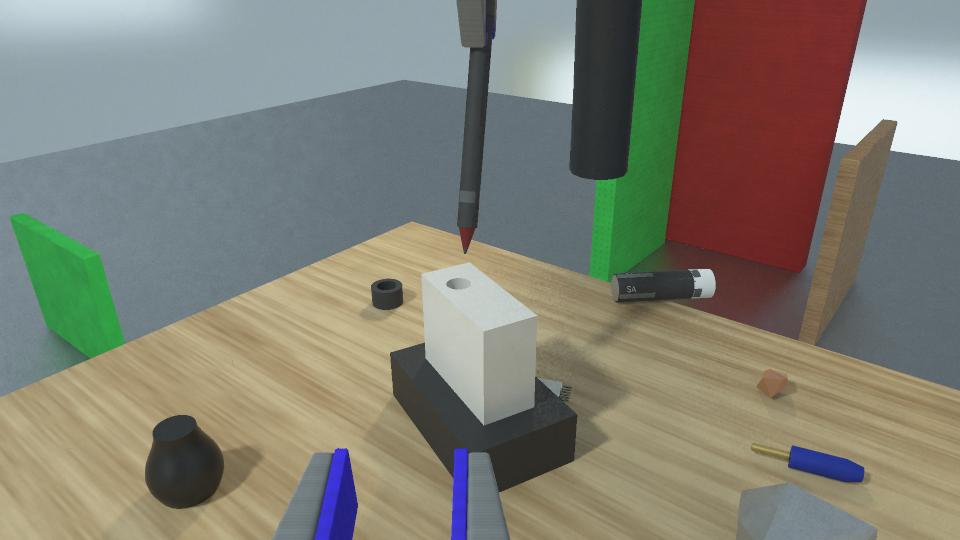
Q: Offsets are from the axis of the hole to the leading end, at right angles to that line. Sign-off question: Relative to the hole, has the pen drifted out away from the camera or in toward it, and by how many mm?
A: In toward the camera, 4.5 mm

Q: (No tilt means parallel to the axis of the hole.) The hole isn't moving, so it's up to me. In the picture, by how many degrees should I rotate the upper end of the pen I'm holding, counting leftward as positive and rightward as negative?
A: 6°

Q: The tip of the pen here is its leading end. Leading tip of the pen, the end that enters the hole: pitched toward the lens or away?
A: Toward the lens

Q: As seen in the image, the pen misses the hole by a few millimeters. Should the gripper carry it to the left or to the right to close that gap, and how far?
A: To the left, 3.4 mm

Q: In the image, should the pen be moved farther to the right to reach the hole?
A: No

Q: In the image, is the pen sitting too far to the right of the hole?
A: Yes
